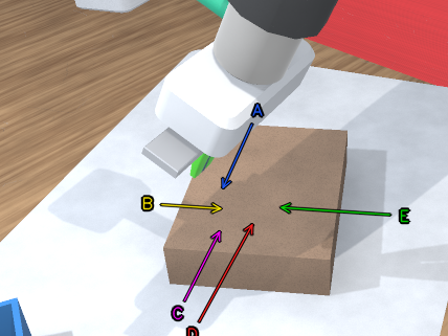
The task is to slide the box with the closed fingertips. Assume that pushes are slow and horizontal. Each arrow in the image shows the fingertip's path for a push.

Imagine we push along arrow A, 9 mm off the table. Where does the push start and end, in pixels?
From (251, 124) to (223, 187)

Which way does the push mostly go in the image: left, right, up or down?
down

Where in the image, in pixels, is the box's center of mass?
(266, 200)

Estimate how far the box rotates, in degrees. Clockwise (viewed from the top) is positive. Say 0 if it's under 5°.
-21
